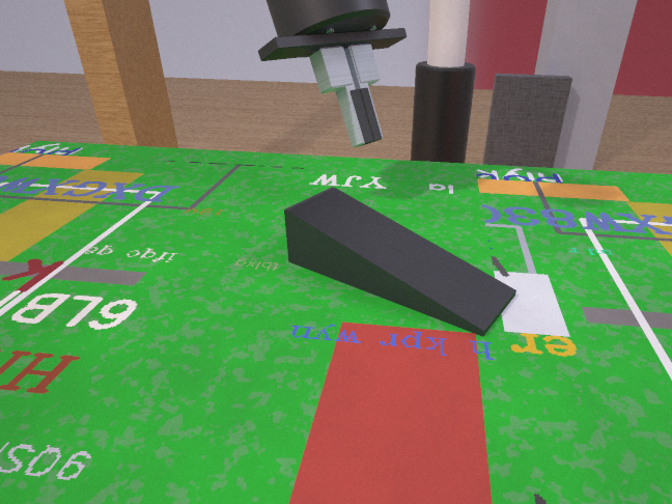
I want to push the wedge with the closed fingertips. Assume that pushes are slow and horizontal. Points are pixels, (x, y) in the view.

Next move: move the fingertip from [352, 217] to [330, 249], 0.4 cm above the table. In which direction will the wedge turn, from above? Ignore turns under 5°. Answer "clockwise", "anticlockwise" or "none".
anticlockwise
